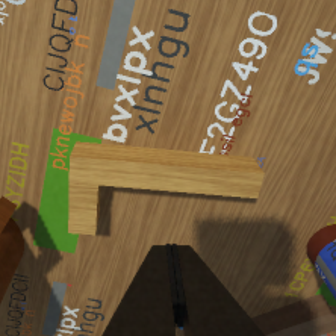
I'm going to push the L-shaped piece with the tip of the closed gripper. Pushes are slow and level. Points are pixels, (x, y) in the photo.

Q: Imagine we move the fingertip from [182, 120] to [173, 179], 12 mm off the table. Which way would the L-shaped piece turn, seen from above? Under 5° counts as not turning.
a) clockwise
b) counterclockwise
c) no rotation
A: a
